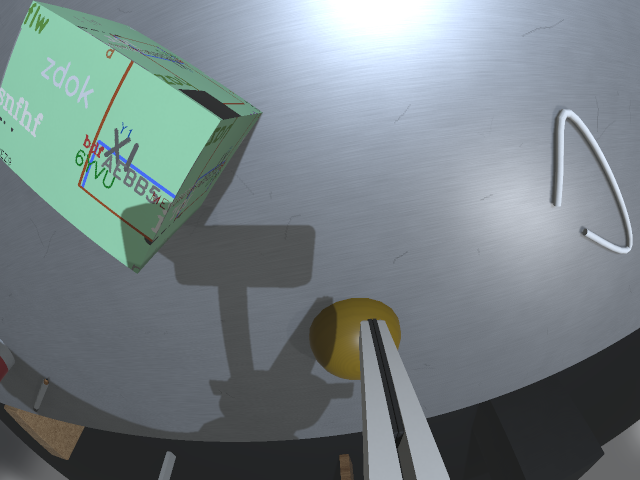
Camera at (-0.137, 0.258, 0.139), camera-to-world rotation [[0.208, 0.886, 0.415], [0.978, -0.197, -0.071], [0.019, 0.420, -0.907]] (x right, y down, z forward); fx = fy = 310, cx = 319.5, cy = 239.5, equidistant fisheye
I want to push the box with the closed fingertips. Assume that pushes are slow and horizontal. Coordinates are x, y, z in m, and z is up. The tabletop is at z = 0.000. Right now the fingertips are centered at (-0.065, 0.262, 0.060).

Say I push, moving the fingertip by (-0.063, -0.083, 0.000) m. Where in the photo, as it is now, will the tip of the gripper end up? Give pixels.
(84, 209)

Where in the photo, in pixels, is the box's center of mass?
(122, 118)

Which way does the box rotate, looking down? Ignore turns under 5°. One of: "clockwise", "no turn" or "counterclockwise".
clockwise
